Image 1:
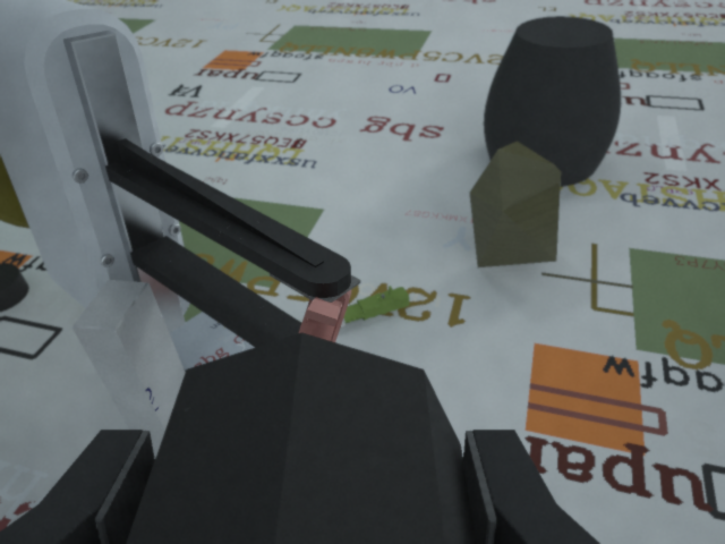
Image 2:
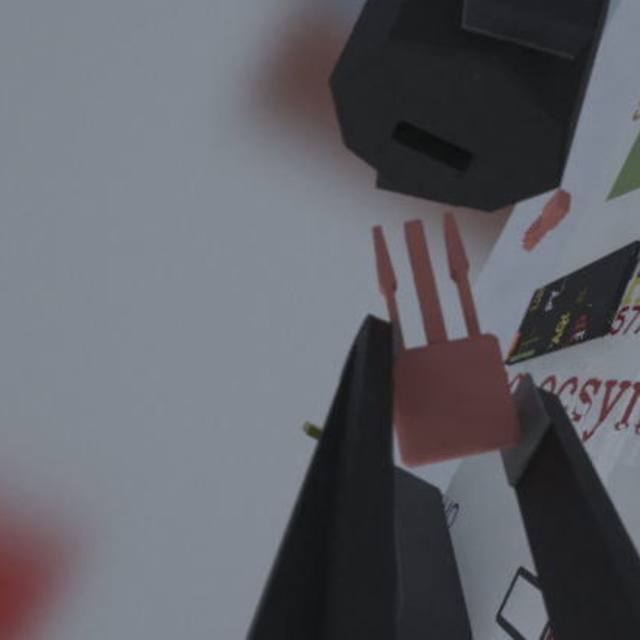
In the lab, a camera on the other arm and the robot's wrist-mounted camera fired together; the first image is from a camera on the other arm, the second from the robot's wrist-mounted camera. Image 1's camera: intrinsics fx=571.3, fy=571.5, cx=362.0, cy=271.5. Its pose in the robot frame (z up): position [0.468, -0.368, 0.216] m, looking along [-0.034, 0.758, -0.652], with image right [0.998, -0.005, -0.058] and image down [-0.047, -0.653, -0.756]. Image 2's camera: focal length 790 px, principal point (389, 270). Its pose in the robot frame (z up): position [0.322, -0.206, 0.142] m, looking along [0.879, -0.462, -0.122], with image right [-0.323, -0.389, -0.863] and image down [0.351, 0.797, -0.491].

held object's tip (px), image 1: (310, 348)
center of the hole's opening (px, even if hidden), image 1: (334, 435)
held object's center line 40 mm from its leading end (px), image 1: (325, 316)
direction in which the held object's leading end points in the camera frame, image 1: [-0.01, 0.09, -1.00]
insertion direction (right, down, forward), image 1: [0.00, 0.59, -0.81]
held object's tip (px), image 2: (412, 225)
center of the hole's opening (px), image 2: (433, 146)
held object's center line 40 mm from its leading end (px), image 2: (456, 431)
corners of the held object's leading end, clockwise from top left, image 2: (371, 226), (452, 211), (451, 224), (373, 239)
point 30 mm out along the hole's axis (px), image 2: (389, 264)
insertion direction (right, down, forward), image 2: [0.31, -0.84, 0.45]
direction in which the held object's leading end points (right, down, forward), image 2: [-0.19, -0.93, 0.32]
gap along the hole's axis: 23 mm
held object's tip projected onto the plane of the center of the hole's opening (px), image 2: (446, 133)
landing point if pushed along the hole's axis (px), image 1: (301, 438)
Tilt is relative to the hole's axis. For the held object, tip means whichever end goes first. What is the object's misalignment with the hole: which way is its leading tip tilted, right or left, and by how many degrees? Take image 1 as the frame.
Left, 3 degrees
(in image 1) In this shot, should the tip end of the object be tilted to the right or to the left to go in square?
It should be tilted to the right.
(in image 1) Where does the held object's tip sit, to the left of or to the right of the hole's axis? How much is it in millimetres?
left, 6 mm
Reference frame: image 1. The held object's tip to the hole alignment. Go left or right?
right
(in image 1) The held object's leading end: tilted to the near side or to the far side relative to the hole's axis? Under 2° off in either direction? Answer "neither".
near side
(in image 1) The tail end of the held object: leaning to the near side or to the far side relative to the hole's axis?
far side
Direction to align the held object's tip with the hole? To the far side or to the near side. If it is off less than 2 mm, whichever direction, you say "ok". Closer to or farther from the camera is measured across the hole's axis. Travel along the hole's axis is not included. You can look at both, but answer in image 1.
ok
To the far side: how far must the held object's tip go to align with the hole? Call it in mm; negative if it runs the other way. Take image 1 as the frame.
-1
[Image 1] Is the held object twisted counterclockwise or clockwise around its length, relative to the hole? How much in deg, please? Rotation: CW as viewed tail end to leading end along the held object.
counterclockwise, 18°
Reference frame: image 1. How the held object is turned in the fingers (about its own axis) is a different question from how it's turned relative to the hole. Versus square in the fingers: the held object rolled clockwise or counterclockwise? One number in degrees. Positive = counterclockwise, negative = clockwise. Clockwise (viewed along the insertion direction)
18
